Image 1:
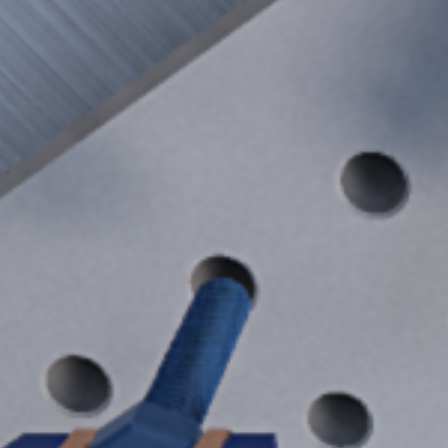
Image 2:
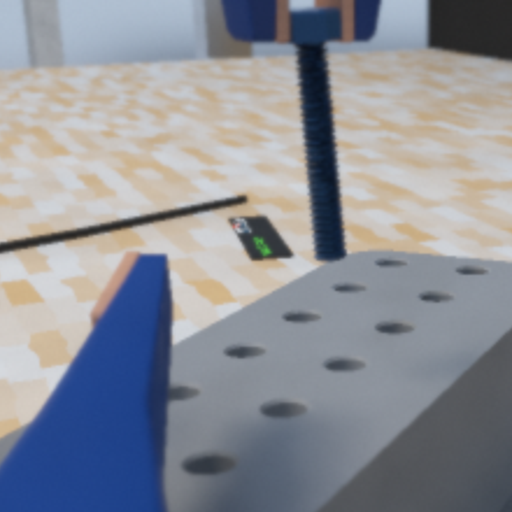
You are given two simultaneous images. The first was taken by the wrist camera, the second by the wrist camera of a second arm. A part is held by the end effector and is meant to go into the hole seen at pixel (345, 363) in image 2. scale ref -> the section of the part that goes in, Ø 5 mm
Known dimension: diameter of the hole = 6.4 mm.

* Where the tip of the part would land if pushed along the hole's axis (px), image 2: (335,381)
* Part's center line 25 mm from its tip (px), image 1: (170,418)
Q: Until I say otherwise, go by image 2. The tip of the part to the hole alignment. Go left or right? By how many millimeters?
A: Right, 1.7 mm
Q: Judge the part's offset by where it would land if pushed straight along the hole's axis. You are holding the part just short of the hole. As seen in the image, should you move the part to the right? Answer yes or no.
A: Yes
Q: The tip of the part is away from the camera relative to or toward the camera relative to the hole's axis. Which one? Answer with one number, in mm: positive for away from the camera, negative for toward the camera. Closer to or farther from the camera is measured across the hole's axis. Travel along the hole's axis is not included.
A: -7.7
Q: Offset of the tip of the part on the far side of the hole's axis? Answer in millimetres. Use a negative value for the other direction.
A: -7.7
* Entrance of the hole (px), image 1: (221,287)
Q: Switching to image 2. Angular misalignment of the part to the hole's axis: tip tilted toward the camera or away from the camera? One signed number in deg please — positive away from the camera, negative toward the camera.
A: +0.8
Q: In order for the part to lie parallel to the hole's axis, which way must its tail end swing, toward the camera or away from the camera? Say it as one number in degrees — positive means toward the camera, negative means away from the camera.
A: -0.8
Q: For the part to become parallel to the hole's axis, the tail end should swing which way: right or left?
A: Right
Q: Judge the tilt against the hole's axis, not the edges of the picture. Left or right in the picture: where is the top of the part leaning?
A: Left
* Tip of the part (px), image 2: (330,257)
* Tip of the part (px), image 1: (223,301)
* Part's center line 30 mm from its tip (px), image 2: (311,49)
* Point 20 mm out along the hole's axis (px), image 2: (341,240)
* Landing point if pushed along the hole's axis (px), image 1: (266,230)
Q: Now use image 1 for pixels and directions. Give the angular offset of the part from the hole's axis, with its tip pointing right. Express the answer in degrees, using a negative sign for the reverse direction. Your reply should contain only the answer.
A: -2.9
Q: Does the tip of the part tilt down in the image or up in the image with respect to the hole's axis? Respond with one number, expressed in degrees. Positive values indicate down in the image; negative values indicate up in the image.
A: -0.7
